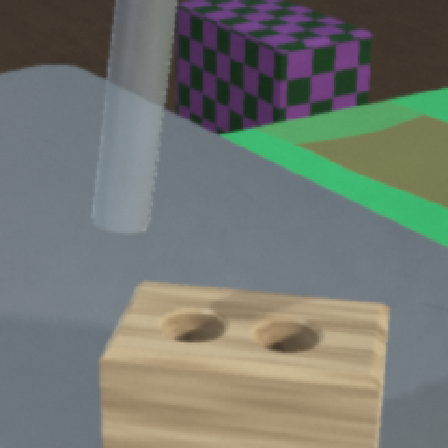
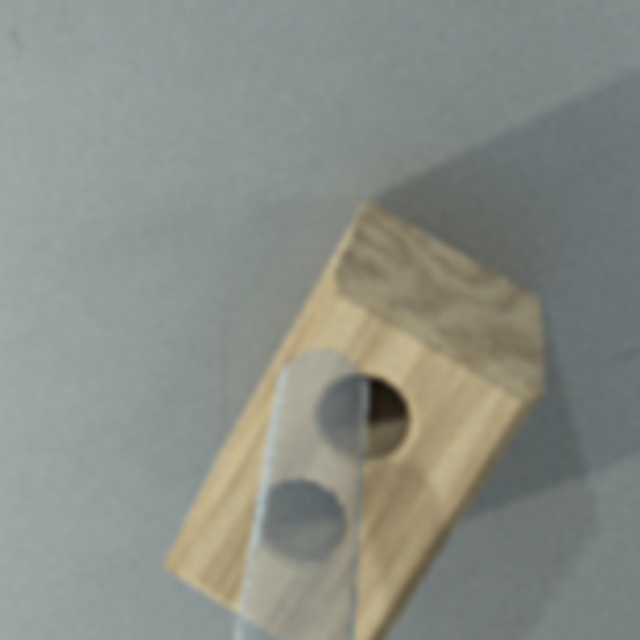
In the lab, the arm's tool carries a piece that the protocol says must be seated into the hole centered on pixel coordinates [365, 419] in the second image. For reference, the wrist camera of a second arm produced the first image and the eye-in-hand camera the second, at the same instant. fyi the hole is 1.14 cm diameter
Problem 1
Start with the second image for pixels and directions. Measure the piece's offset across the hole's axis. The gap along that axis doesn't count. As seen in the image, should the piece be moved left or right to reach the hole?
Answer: Right
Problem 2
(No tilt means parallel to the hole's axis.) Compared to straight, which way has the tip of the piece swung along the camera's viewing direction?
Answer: Toward the camera
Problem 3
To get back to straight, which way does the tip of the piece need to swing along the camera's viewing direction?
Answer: Away from the camera
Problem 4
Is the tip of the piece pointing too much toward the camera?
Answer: Yes
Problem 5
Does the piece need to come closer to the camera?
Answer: No.
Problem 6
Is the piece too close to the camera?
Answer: Yes.
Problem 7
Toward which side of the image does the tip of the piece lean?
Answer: Left
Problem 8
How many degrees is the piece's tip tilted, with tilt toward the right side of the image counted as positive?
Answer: -7°
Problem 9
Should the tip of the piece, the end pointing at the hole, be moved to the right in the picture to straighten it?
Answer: Yes
